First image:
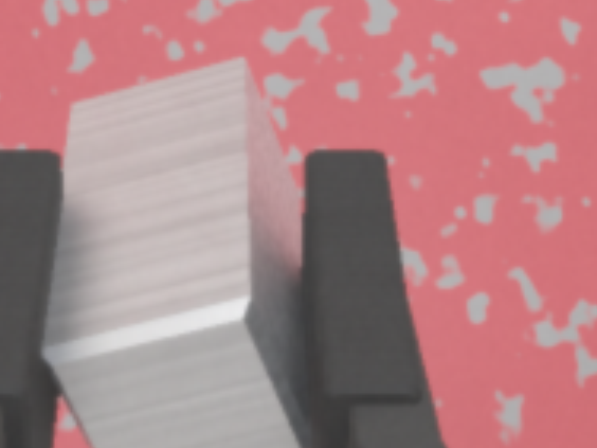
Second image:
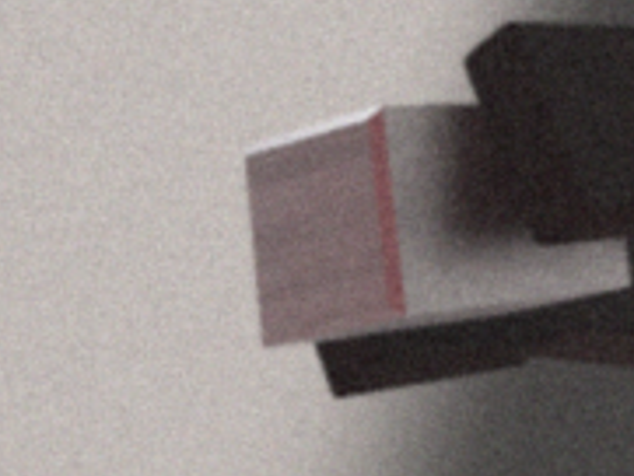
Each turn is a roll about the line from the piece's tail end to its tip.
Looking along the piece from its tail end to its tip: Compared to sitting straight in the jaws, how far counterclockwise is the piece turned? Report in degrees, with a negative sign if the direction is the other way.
19

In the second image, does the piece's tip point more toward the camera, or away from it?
toward

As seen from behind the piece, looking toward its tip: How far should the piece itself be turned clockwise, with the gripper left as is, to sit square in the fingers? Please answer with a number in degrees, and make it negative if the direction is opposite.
19

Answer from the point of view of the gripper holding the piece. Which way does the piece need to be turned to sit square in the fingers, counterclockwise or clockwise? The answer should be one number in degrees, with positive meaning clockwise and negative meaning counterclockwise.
19
